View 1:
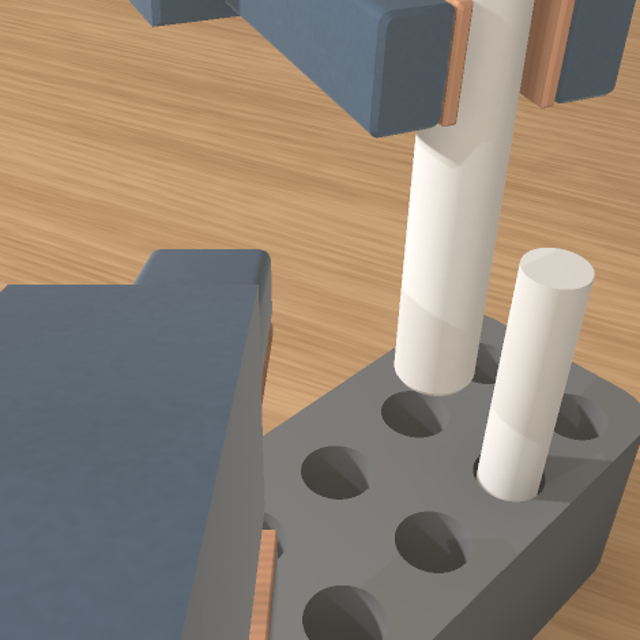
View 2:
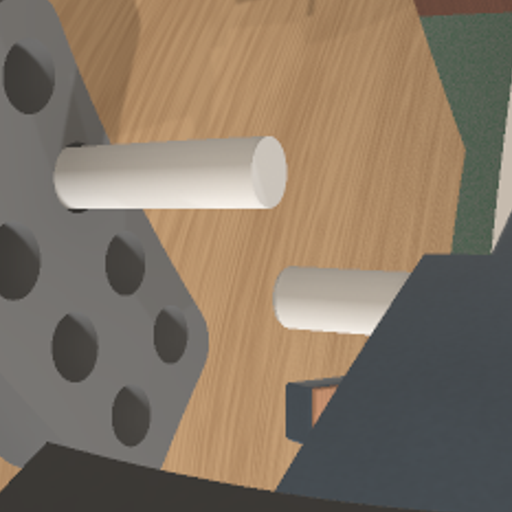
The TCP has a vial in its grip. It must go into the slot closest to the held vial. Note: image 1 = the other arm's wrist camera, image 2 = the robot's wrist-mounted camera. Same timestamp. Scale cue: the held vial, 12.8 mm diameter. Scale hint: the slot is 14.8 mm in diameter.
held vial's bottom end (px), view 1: (433, 371)
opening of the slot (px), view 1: (433, 541)
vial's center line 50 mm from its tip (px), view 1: (471, 78)
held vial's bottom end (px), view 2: (286, 296)
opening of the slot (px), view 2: (126, 263)
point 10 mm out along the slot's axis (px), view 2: (156, 265)
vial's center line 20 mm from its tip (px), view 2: (373, 302)
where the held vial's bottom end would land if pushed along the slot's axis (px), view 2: (132, 287)
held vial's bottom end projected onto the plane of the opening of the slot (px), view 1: (406, 550)
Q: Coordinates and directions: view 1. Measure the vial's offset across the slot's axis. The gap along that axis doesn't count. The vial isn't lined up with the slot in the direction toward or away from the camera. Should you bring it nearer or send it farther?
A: Farther
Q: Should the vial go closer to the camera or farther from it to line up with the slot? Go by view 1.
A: Farther
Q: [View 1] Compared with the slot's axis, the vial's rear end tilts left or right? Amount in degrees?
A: left, 1°
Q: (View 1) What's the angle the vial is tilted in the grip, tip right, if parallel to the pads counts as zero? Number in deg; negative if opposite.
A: 1
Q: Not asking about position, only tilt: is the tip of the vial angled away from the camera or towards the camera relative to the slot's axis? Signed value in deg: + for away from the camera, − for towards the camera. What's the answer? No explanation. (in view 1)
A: 1
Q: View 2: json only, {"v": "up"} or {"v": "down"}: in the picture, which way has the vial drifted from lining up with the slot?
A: {"v": "down"}
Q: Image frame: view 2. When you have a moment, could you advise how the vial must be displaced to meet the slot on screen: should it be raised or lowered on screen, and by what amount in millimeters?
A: Raised, 5 mm
